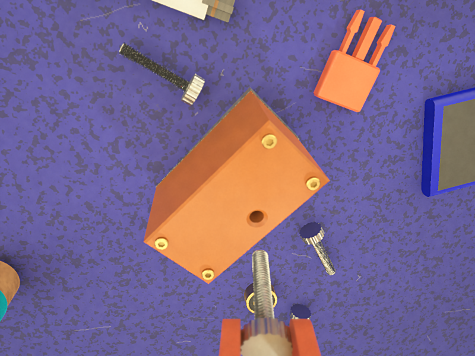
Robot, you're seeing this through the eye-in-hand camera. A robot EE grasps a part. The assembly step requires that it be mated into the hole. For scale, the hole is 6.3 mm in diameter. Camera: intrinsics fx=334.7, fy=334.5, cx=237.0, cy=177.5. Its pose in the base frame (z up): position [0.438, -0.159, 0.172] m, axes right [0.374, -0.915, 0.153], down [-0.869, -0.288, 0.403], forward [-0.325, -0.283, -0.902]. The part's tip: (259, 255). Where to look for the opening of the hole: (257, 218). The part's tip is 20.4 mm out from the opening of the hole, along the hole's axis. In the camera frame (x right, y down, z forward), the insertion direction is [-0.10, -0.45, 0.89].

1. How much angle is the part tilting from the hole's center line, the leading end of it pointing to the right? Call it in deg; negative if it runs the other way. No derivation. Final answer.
7
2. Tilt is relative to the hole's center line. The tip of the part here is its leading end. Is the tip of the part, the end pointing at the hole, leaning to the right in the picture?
Yes
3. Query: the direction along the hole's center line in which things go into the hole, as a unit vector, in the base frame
[0.06, -0.03, -1.00]
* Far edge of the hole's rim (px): (258, 224)
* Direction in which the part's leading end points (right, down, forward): [0.01, -0.47, 0.88]
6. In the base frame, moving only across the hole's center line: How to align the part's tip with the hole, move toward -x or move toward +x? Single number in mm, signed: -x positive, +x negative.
-3.2
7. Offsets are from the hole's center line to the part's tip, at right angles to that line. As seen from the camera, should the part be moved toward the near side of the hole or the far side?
near
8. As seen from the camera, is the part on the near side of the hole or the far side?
far
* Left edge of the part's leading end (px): (252, 256)
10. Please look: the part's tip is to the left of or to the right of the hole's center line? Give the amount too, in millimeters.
Left, 2.7 mm
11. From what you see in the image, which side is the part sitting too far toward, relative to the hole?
The left
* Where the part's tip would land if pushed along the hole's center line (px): (252, 223)
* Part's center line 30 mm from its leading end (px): (264, 324)
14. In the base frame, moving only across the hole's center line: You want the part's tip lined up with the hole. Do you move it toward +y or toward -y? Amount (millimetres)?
-y, 1.0 mm
